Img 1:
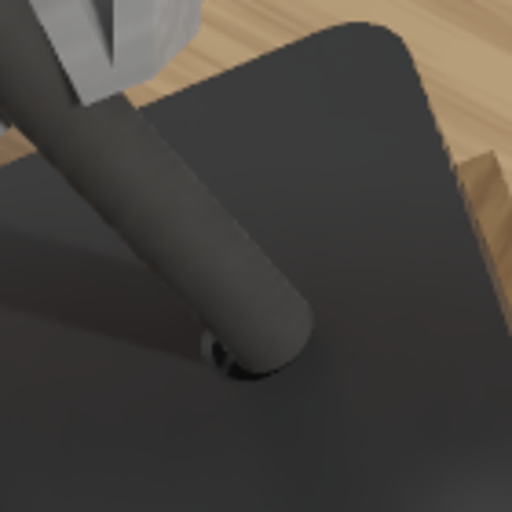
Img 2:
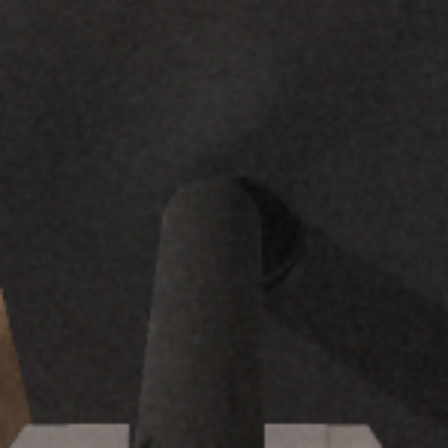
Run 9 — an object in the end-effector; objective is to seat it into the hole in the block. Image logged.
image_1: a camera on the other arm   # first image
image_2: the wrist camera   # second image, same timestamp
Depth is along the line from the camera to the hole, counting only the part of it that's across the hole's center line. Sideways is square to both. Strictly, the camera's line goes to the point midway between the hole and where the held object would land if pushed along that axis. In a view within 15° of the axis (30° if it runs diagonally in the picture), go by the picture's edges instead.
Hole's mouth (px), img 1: (254, 335)
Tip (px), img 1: (278, 339)
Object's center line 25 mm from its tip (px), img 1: (31, 67)
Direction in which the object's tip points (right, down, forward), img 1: [0.50, 0.42, 0.76]
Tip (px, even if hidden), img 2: (212, 224)
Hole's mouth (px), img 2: (244, 242)
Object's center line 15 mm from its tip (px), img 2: (203, 374)
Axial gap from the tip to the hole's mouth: 1 mm
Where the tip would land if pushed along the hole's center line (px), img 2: (214, 219)
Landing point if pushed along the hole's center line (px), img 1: (281, 344)
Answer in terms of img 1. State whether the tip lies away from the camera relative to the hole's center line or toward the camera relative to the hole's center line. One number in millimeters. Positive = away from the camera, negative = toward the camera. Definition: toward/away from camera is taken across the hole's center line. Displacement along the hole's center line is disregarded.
-2
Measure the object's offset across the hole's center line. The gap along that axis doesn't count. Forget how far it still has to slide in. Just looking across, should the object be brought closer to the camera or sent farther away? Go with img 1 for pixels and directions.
farther away
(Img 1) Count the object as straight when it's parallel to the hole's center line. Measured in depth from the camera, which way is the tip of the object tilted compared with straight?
Toward the camera
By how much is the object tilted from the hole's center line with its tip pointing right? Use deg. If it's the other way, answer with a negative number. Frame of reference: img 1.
10
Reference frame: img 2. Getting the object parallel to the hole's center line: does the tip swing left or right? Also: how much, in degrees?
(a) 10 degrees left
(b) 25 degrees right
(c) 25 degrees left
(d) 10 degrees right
d
